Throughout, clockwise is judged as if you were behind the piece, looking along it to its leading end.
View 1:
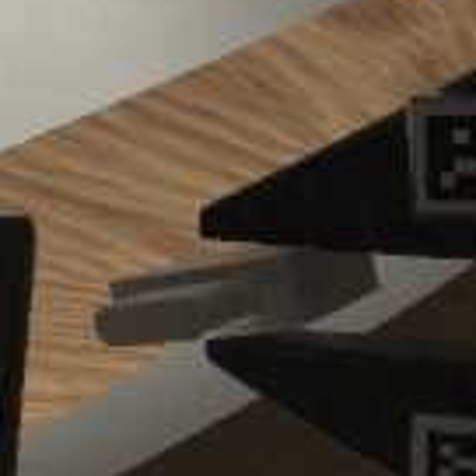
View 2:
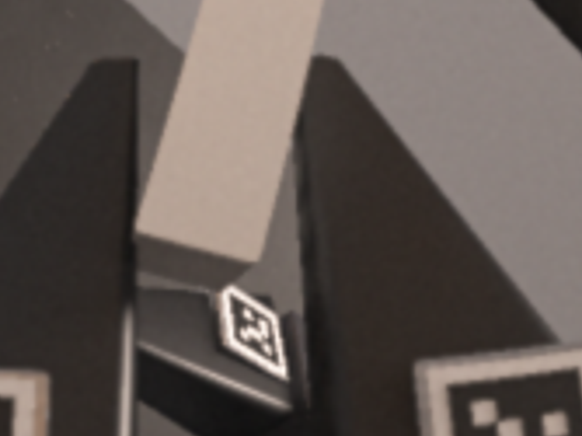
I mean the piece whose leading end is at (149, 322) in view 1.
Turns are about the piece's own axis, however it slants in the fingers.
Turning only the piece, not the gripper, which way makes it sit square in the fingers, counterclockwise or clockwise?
Counterclockwise
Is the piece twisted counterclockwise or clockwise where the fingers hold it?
Clockwise
